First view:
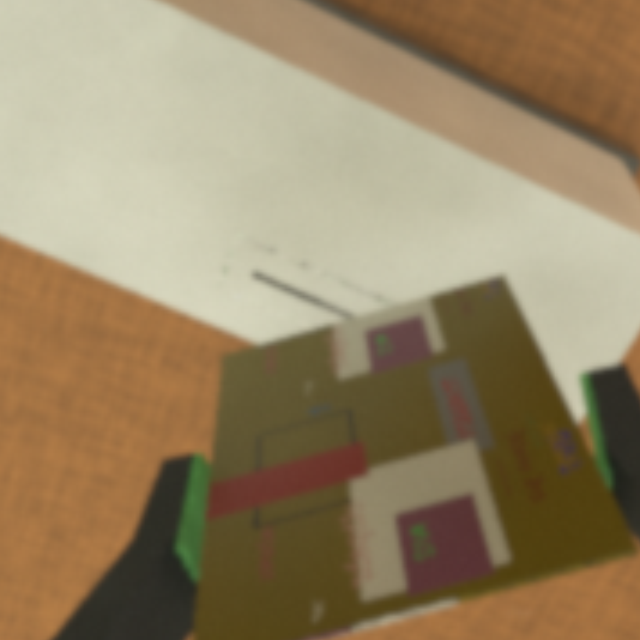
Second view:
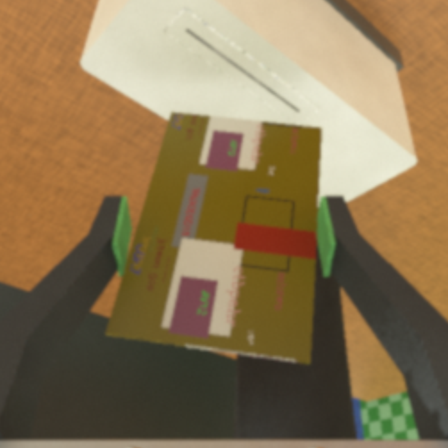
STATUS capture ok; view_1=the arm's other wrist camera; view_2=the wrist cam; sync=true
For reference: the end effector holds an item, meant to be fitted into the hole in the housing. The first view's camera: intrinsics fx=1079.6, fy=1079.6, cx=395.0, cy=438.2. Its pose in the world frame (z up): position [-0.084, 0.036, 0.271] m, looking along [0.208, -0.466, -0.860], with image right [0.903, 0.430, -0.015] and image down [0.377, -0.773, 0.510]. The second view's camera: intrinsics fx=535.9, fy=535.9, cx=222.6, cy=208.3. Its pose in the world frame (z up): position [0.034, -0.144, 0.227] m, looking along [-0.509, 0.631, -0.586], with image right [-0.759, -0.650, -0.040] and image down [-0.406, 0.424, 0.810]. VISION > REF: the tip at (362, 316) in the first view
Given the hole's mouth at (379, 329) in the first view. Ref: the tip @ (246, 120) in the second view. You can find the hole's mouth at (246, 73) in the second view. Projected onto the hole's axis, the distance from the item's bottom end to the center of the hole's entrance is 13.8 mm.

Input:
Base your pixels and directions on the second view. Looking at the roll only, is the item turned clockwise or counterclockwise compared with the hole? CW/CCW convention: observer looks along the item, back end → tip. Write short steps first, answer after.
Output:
Across its tip, its midline runs from (175, 112) to (318, 127)
Matched to the hole, that would run from (189, 77) to (295, 157)
So it's rolled about 41° counterclockwise
Answer: Counterclockwise

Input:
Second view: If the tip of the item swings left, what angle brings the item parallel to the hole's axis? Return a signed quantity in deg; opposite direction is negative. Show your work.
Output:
Tip at (246, 120)
50 mm back along its center line: (225, 235)
If it were straight, that would be at (243, 238)
The difference has a component of 17.7 px left
At about 3.33 px/mm, that's 17.7 / 3.33 = 5.3 mm
Its back end leans asin(5.3 / 50) = 6° that way, so its tip points right
Answer: 6

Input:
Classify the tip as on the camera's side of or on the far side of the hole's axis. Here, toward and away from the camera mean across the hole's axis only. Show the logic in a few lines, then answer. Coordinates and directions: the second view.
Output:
The second view: tip at (246, 120), hole at (246, 73)
The first view: tip at (362, 316), hole at (379, 329)
Let g be the gap along the axis, d the offset away from the second view's camera, and s the offset to the right in the second view
s ≈ 0.0 mm
In the second view it looks 16.0 mm out along the axis: 0.64 g + 0.77 d = 16.0
In the first view it looks -2.1 mm out along the axis: 0.42 g - 0.85 d + 0.31 s = -2.1
Solving: g = 13.8 mm, d = 9.3 mm
Answer: Far side

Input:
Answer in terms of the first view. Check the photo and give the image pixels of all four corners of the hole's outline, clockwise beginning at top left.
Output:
(257, 272), (498, 377), (494, 383), (255, 278)

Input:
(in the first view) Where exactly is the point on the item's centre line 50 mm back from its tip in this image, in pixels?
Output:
(385, 455)

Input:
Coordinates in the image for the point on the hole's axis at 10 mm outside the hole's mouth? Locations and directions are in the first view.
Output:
(378, 351)

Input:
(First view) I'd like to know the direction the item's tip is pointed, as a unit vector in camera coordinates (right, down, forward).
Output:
[-0.09, -0.50, 0.86]

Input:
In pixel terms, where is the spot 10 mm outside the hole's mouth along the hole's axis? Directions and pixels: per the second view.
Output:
(246, 92)

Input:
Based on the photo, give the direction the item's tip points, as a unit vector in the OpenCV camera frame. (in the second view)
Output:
[0.15, -0.79, 0.59]

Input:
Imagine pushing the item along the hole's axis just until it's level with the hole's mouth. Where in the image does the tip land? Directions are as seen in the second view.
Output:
(246, 93)

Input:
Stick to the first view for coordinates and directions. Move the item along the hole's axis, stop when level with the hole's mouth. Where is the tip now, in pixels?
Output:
(365, 287)
